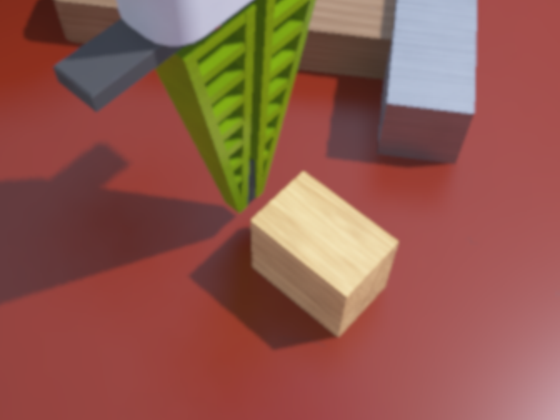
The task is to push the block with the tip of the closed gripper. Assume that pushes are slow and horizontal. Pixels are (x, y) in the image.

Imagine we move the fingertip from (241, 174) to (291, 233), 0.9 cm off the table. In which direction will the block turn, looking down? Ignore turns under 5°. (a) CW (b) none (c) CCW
b
